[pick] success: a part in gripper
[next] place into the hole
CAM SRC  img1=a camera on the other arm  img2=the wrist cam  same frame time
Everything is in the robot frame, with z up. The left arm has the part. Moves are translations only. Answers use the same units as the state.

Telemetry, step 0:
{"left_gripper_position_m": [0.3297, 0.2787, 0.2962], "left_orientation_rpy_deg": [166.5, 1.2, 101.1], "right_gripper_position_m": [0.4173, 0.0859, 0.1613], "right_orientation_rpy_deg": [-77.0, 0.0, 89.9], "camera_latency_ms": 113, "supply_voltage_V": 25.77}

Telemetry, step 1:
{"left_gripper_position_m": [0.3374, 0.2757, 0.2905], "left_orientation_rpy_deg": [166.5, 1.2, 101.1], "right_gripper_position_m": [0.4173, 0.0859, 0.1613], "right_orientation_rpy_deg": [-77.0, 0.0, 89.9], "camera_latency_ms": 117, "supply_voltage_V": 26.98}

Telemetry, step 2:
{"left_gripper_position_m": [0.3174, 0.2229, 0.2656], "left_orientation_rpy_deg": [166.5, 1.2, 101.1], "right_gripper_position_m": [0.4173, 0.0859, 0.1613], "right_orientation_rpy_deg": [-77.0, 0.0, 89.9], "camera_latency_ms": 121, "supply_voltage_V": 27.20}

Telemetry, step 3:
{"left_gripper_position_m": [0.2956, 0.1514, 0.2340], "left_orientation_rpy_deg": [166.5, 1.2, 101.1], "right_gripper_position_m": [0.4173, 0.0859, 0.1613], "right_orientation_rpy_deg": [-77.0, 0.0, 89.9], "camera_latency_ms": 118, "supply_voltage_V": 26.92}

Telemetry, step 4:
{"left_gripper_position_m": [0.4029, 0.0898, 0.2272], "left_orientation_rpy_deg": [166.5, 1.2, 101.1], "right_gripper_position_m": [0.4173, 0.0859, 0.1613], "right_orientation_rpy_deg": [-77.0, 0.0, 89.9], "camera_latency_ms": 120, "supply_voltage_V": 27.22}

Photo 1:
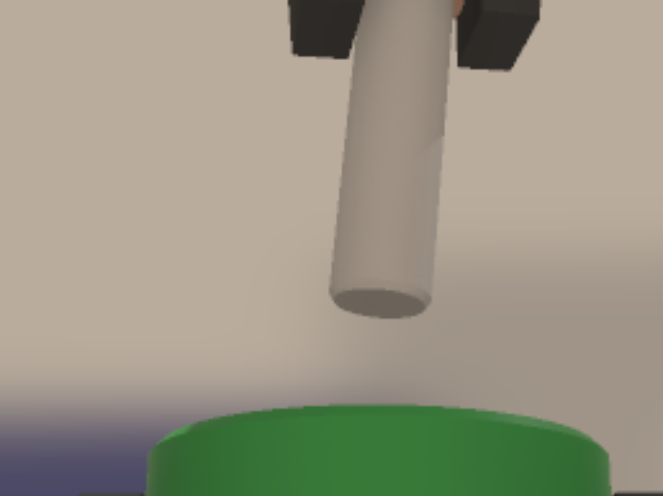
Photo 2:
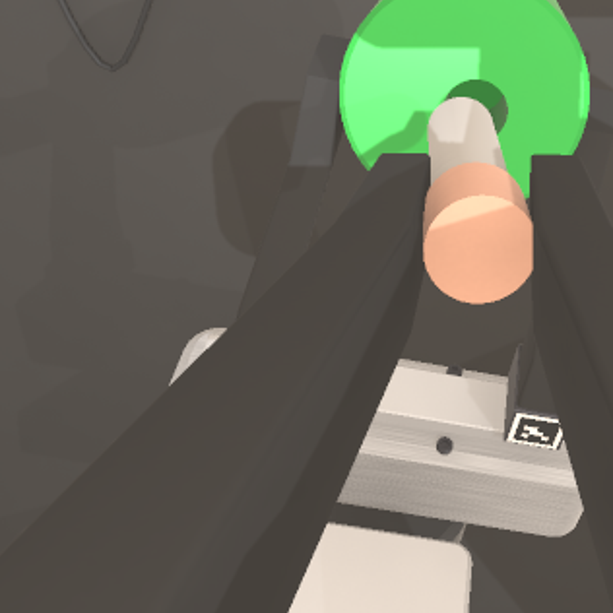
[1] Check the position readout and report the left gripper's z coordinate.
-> 0.2272
